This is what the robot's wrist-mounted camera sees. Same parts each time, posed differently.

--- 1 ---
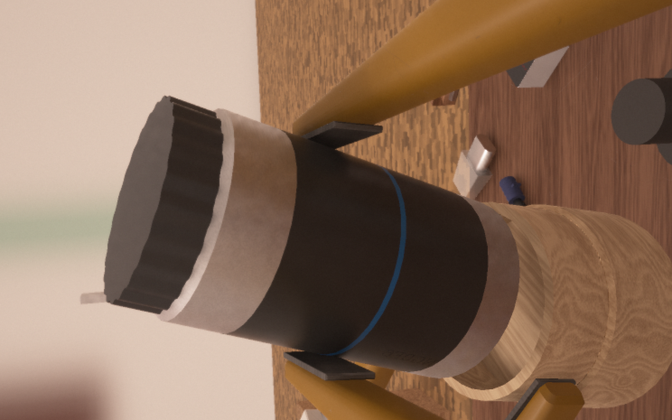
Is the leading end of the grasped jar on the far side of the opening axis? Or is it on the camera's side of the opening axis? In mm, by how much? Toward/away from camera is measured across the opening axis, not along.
5 mm to the camera's side
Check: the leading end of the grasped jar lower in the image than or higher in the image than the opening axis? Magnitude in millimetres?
3 mm higher
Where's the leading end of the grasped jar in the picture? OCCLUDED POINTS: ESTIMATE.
x=448, y=288
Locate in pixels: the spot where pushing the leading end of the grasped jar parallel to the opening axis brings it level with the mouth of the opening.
x=486, y=291
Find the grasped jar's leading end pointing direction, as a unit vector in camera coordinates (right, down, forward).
[0.90, 0.25, 0.36]

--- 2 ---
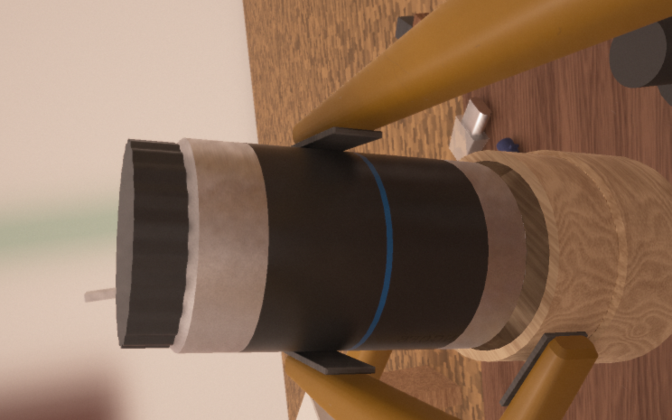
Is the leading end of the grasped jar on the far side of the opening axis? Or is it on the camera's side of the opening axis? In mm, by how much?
0 mm
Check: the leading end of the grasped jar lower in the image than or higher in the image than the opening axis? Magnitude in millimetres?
0 mm
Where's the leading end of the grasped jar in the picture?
x=463, y=254
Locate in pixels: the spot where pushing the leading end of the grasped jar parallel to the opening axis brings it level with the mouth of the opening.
x=475, y=255
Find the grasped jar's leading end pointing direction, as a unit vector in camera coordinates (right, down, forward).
[0.96, 0.04, 0.27]

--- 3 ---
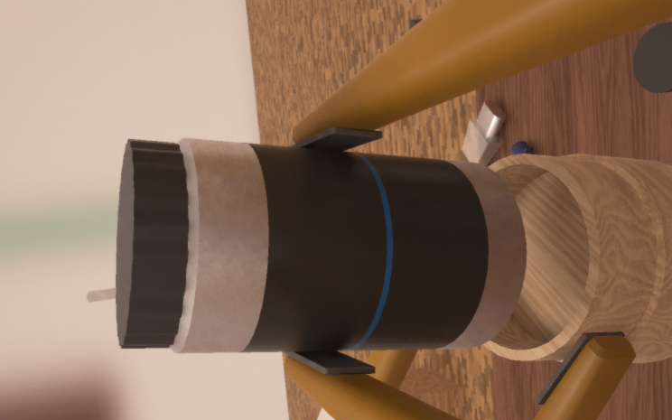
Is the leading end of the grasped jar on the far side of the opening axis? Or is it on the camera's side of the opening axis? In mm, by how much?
0 mm
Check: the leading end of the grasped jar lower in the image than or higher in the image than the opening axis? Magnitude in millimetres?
0 mm
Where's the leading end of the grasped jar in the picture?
x=463, y=254
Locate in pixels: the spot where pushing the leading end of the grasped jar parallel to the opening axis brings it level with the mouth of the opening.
x=511, y=256
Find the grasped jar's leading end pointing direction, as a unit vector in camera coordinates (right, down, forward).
[0.96, 0.04, 0.27]

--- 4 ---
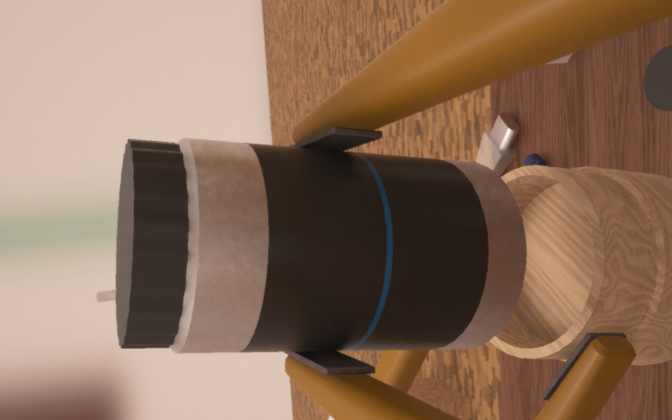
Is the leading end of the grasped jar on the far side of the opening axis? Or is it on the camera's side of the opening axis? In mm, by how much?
10 mm to the camera's side
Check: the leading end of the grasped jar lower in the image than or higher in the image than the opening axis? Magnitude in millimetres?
1 mm higher
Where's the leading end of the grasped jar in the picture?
x=463, y=254
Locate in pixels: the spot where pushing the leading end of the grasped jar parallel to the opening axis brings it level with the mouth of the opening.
x=544, y=260
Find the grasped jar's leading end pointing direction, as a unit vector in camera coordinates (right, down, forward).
[0.96, 0.04, 0.27]

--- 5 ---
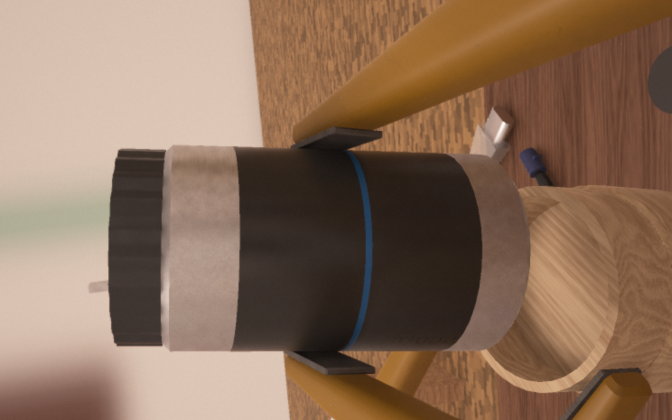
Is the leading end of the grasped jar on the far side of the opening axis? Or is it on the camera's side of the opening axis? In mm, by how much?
8 mm to the camera's side
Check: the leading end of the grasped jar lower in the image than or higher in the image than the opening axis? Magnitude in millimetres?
10 mm higher
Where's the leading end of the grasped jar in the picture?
x=477, y=252
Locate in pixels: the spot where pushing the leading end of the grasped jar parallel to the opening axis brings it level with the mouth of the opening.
x=547, y=254
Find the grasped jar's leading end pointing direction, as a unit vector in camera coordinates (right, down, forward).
[1.00, 0.02, 0.10]

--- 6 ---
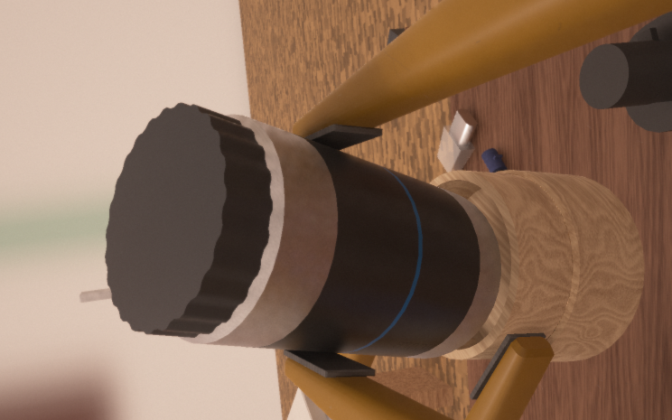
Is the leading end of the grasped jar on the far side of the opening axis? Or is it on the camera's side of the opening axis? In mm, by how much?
1 mm to the camera's side
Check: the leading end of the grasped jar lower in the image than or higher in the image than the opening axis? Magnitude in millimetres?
3 mm lower
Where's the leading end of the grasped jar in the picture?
x=423, y=272
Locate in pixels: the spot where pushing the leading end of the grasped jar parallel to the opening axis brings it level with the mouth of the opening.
x=452, y=273
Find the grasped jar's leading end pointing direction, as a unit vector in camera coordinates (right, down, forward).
[0.79, 0.16, 0.59]

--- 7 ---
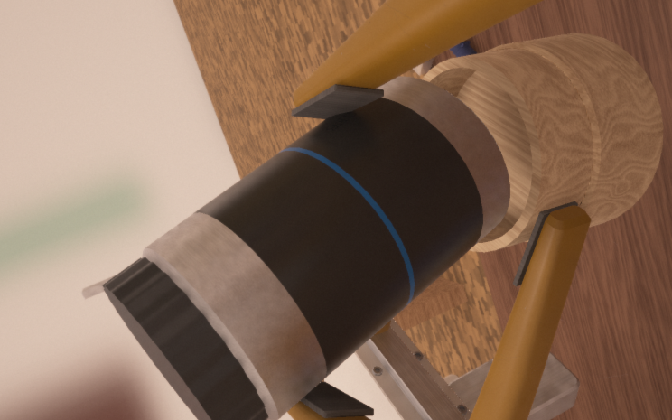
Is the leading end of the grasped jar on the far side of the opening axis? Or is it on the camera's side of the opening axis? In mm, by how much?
8 mm to the camera's side
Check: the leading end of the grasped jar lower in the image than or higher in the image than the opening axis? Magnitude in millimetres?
3 mm higher
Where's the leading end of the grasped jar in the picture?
x=431, y=156
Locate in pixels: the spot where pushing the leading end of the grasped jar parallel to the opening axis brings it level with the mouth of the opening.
x=477, y=146
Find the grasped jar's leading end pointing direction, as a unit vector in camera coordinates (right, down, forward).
[0.77, -0.57, 0.29]

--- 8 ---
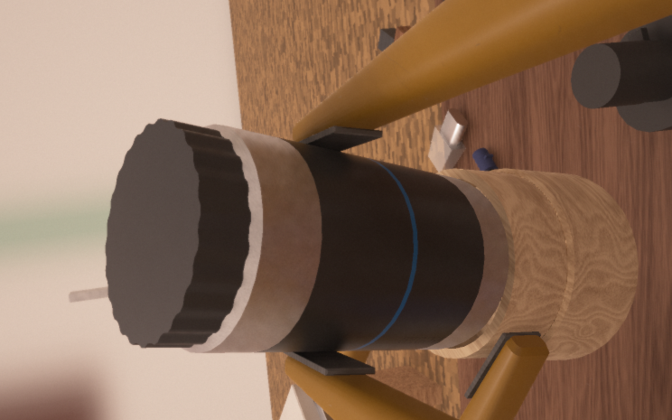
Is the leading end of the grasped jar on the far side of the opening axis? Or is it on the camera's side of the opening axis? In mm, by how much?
5 mm to the camera's side
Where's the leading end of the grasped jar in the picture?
x=433, y=262
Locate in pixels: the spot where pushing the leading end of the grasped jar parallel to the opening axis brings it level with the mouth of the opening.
x=454, y=262
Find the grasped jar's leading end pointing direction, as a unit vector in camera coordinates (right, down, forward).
[0.84, 0.09, 0.53]
